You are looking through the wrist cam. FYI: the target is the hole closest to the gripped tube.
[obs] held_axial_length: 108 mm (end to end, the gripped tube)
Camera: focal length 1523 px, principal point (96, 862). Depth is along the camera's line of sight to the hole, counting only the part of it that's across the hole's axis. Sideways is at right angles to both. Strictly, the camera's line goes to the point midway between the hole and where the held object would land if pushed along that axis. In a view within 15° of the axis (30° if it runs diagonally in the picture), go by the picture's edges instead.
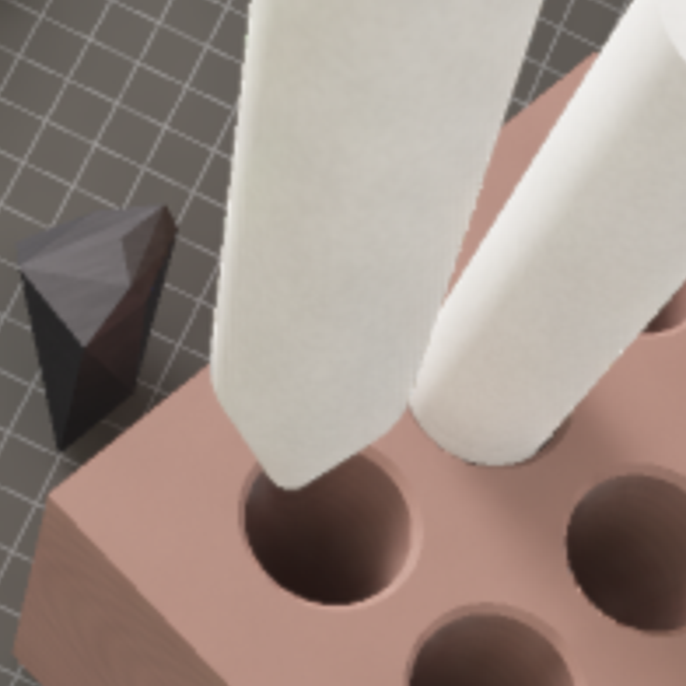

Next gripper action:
Tilt the gripped tube's rear end 9.2 deg right, pivoting on its lower end. Move the gripped tube 6.8 mm right and 6.2 mm away from the camera. Then guide it straight in.
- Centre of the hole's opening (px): (331, 520)
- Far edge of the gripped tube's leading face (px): (300, 451)
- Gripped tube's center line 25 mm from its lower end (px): (324, 312)
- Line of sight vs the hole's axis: 29.6 deg
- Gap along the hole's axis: 15.8 mm
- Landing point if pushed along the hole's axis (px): (254, 532)
